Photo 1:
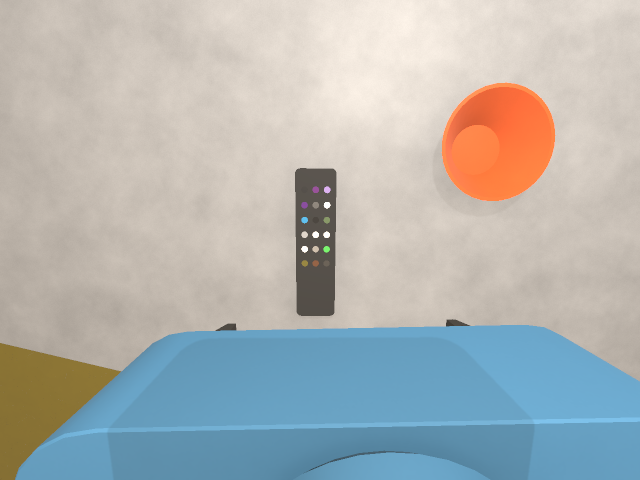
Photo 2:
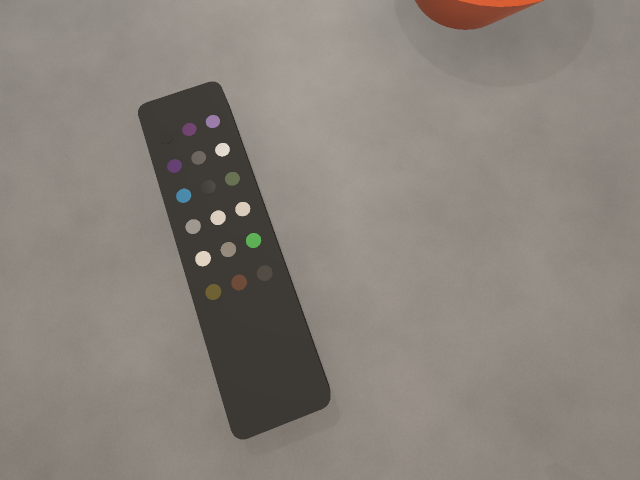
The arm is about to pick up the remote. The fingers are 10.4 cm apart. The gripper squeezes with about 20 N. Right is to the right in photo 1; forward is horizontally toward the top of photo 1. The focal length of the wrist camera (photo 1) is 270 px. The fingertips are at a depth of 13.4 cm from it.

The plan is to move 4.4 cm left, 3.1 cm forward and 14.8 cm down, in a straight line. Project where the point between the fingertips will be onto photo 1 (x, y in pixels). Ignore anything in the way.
(286, 227)

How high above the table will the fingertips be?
3.5 cm

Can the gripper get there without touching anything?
Yes.

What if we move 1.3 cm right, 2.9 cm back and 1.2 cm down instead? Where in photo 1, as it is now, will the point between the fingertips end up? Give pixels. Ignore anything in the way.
(362, 364)

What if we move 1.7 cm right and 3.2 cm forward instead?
(378, 263)
